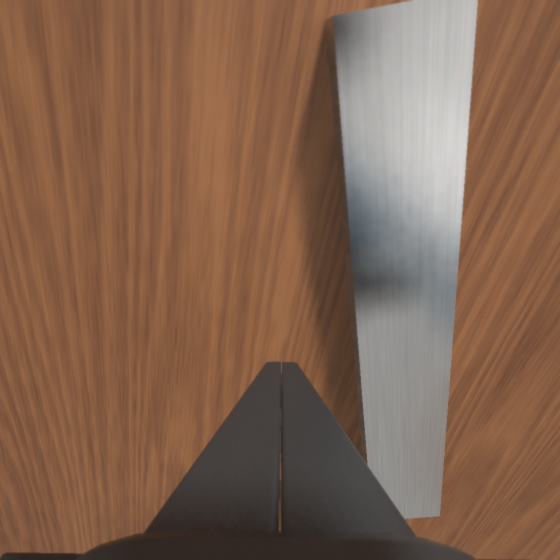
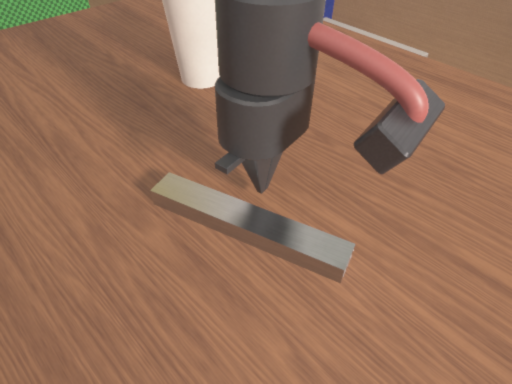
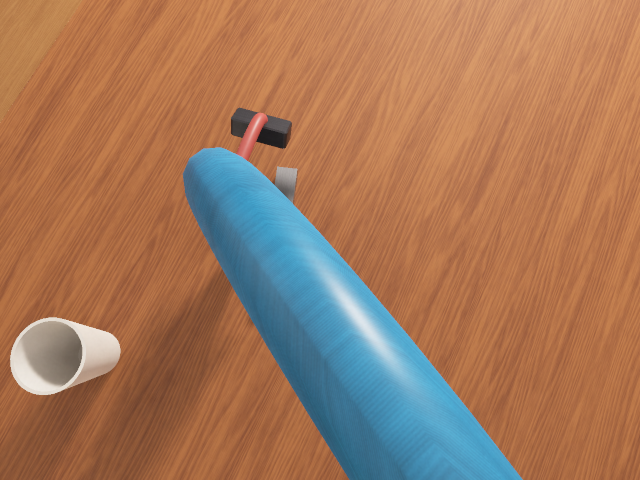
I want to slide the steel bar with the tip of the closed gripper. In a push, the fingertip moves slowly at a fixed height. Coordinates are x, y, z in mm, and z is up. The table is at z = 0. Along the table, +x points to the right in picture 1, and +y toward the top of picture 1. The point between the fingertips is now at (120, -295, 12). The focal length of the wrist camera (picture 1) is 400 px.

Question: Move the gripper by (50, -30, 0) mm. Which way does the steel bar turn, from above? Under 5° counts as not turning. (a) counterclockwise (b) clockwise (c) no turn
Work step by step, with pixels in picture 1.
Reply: The push goes from (281, 366) to (421, 429).
In picture 1, it goes mostly right.
The center of mass is at (398, 336). Projected to the push's height, it's at (400, 342).
The push's line passes below the center of mass.
Pushing right, below the center of mass, turns it counterclockwise.
Answer: a

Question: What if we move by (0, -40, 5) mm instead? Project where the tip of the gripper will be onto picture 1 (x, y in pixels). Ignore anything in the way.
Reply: (281, 459)

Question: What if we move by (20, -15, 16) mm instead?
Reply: (345, 440)

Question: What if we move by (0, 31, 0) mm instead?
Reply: (281, 284)
